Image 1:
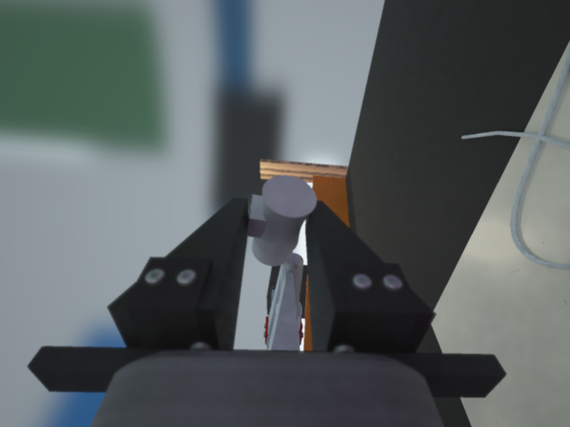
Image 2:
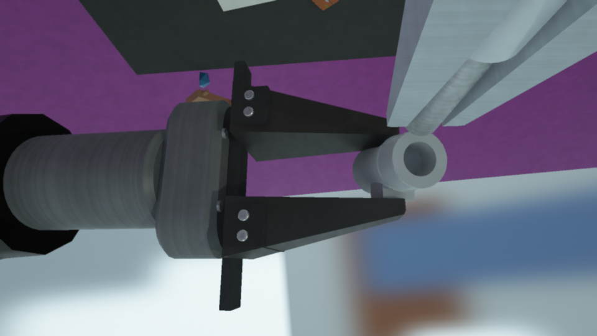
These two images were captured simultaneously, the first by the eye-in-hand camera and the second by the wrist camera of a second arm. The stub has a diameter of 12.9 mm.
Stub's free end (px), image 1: (292, 258)
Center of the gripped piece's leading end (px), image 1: (271, 248)
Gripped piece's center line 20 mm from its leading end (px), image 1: (278, 227)
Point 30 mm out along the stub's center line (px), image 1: (295, 219)
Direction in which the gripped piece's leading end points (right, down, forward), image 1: [-0.21, 0.61, 0.77]
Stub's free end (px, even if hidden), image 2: (418, 122)
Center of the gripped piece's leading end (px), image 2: (420, 158)
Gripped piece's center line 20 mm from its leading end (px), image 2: (397, 164)
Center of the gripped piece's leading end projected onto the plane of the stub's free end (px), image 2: (425, 152)
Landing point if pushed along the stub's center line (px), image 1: (271, 256)
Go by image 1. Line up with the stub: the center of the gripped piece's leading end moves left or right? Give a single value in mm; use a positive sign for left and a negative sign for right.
-12.2
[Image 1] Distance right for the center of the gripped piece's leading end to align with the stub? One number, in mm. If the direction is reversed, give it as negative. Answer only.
12.2
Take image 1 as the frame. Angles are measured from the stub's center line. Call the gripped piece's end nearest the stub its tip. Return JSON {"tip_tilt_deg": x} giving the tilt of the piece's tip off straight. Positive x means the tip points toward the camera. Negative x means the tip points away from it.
{"tip_tilt_deg": -11}
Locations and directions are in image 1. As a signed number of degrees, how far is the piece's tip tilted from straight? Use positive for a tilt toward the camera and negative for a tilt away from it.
-11°
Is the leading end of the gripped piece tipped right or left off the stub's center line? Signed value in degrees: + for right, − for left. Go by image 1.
-11
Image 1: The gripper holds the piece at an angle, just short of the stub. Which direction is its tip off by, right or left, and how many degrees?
Left, 11 degrees
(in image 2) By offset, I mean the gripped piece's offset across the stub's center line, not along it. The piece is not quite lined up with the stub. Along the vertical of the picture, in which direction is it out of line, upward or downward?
Downward
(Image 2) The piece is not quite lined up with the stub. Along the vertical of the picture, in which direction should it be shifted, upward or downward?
Upward
